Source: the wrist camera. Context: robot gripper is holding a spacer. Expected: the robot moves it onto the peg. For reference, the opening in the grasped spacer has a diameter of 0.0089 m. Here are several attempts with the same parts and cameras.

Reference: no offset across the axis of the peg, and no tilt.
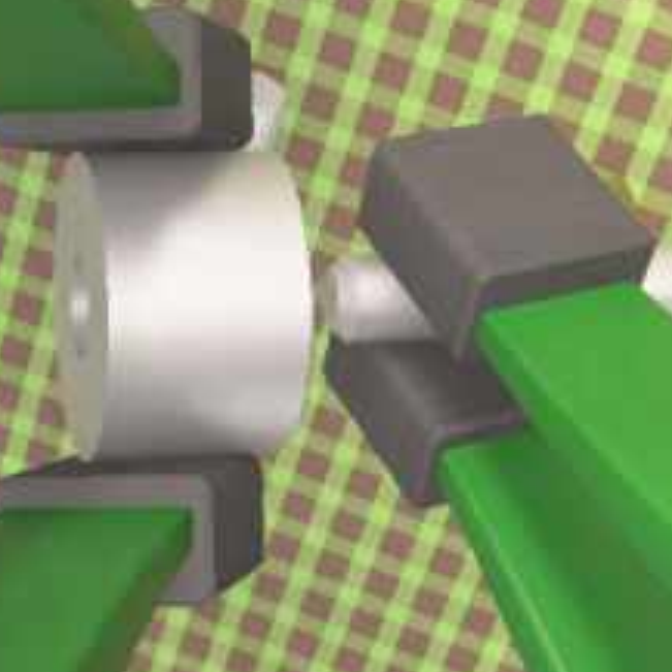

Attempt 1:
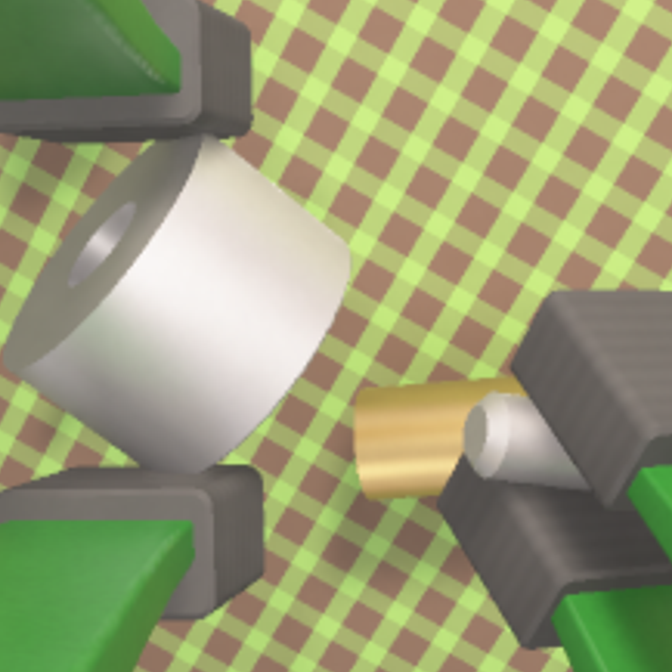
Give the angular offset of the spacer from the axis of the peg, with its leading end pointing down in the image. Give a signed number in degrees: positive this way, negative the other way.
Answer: 27

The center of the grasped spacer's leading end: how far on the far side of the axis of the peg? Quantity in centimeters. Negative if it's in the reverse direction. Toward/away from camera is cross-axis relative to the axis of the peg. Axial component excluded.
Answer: 0.0

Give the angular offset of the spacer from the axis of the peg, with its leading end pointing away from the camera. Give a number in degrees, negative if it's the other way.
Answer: 1
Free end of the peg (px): x=475, y=432
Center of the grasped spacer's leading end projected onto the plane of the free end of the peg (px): x=479, y=392

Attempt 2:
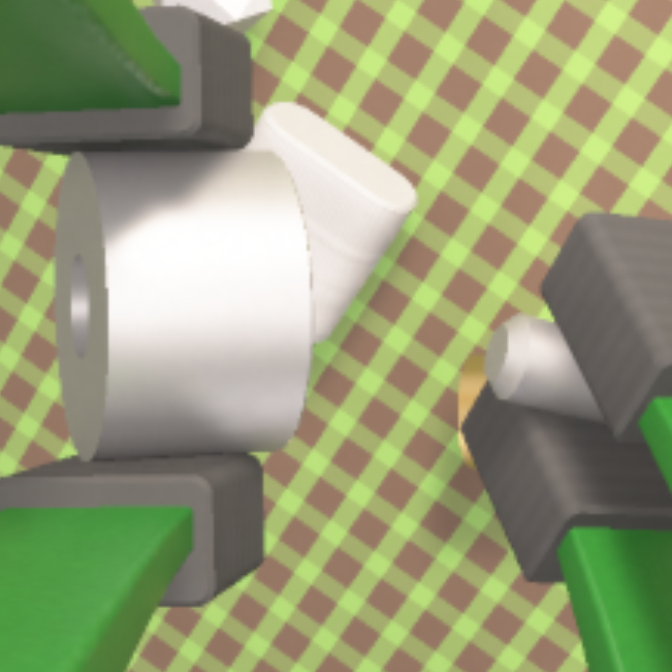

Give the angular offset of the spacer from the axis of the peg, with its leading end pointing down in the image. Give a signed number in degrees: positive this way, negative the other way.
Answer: -15

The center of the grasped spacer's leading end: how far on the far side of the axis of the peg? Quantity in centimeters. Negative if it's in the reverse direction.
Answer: 0.3

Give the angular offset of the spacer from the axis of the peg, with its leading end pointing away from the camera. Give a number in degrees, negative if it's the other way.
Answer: 1
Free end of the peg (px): x=496, y=353
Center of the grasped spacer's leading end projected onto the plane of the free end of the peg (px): x=482, y=352

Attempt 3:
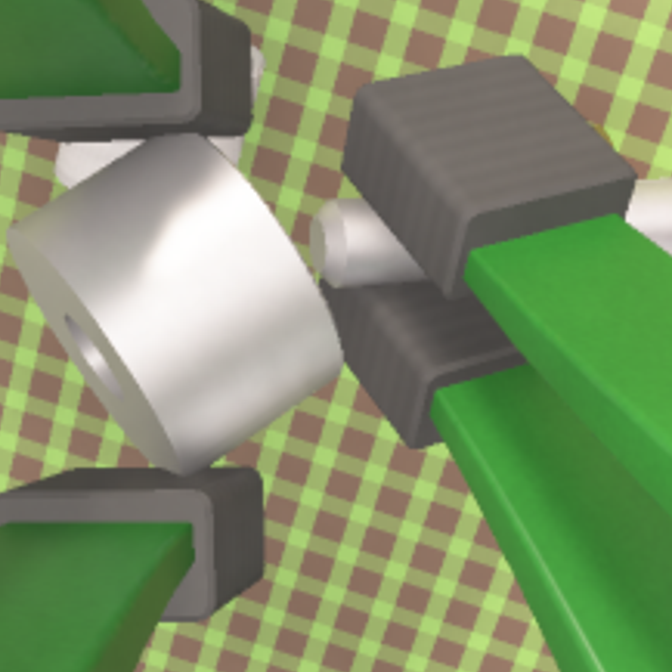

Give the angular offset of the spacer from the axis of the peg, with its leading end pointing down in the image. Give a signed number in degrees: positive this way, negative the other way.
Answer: -29

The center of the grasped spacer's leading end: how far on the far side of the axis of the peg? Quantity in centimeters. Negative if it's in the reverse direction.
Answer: -0.2

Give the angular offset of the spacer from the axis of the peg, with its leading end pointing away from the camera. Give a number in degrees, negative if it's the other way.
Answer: 0
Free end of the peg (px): x=317, y=244
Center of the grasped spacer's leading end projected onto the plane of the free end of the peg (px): x=324, y=245

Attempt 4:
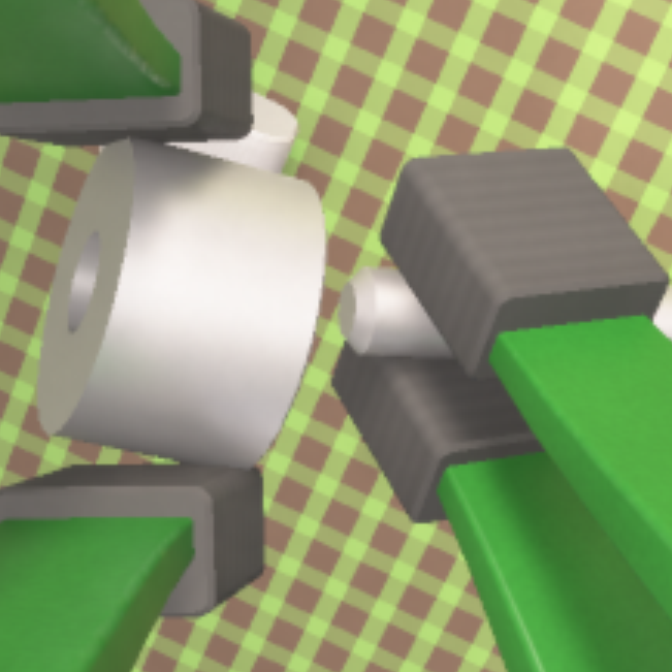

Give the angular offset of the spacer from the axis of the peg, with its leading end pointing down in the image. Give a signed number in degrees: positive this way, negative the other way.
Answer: 10

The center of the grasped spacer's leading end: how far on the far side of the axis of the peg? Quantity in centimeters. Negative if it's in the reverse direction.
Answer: -0.3

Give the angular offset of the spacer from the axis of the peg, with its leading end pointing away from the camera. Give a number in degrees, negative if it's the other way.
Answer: 1
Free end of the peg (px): x=346, y=309
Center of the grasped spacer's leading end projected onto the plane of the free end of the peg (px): x=355, y=330

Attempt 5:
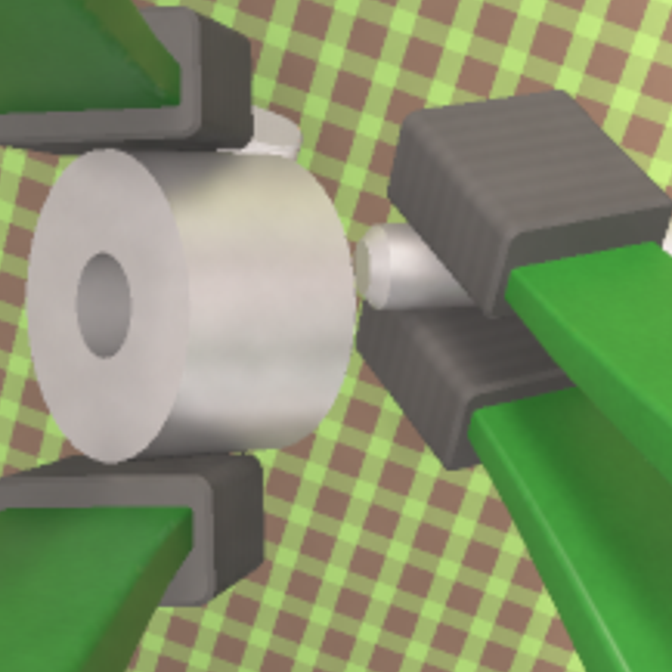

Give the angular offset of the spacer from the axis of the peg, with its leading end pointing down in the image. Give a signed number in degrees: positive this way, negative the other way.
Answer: 0

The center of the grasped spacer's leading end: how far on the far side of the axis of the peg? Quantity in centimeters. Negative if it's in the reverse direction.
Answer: -0.3

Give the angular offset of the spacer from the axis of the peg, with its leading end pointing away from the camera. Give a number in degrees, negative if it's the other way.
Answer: 20
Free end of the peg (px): x=362, y=267
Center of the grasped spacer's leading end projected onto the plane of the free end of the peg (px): x=371, y=297

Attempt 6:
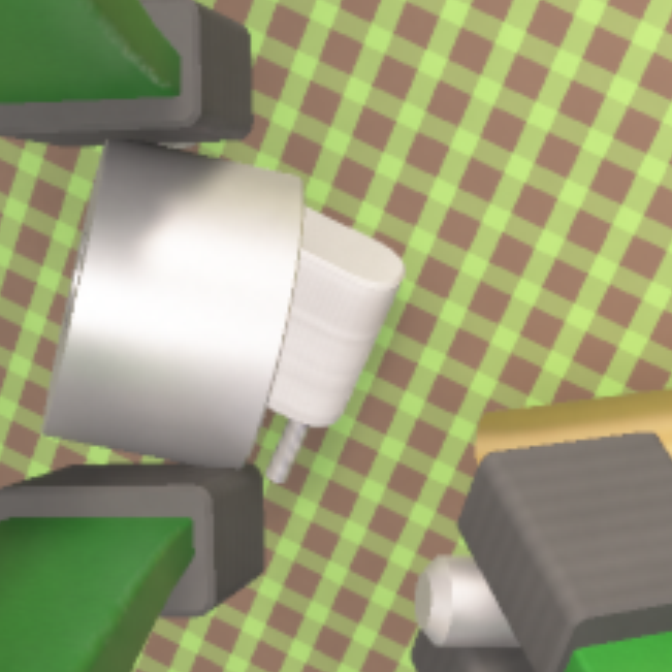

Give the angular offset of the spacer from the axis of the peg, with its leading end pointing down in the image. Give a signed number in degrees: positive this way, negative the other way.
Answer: 9

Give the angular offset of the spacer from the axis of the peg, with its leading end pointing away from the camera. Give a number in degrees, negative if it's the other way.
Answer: -4
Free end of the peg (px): x=423, y=600
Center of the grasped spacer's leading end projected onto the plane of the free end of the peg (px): x=438, y=335

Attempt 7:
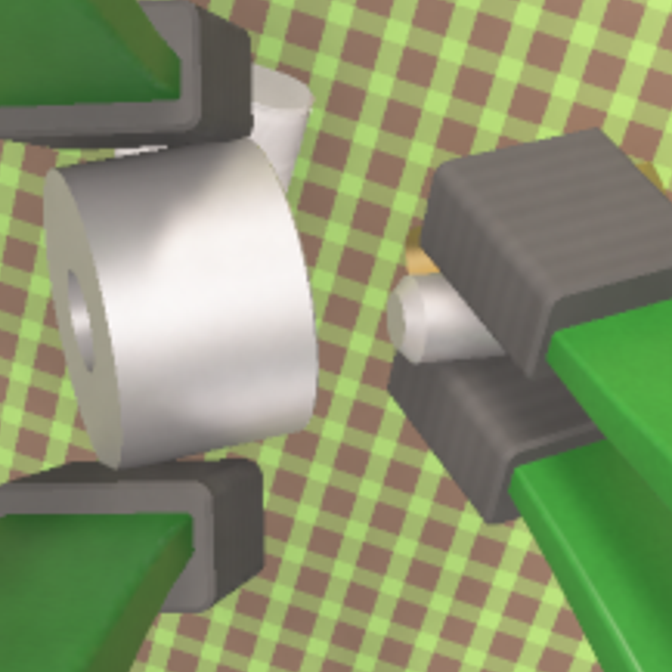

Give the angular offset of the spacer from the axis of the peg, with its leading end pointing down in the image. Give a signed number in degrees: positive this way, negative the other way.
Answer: -7

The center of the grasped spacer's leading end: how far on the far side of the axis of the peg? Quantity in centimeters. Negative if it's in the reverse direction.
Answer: 0.0

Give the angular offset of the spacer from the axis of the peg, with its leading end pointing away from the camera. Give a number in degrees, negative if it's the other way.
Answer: -1
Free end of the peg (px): x=395, y=320
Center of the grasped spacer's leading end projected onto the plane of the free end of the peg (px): x=391, y=274
